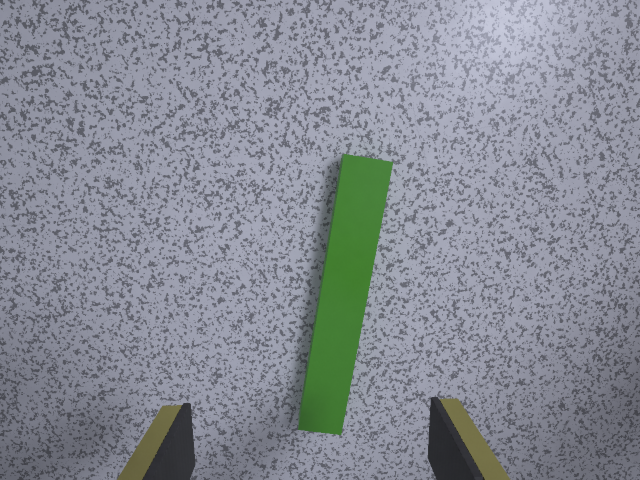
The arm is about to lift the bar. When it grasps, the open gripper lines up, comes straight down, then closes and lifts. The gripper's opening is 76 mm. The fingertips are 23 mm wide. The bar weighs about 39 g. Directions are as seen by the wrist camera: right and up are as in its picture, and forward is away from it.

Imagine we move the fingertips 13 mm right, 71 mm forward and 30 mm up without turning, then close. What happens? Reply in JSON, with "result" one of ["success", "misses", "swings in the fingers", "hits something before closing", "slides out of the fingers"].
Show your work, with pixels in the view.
Open fingertips: [265, 304] and [413, 301]
Their height above the table: 9 mm
Way in: clear.
The fingers overlap it by 3 mm from their tips.
Width at the pads: 26 mm
Once gripped, the pads press on it head-on.
Weight: about 39 g
Center of mass: [341, 300], 0 mm horizontally from the middle of where it's gripped
The pads can hold that.
Answer: {"result": "success"}

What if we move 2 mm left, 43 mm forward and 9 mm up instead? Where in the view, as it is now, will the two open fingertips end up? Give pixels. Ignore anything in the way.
[223, 362] and [396, 358]

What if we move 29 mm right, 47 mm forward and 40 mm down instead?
[294, 470] and [464, 465]

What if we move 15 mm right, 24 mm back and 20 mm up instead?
[222, 403] and [512, 396]

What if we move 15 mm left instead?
[145, 433] and [381, 427]

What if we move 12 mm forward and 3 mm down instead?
[204, 425] and [419, 419]

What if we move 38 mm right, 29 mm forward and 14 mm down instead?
[314, 431] and [503, 426]

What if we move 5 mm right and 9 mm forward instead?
[216, 420] and [435, 414]
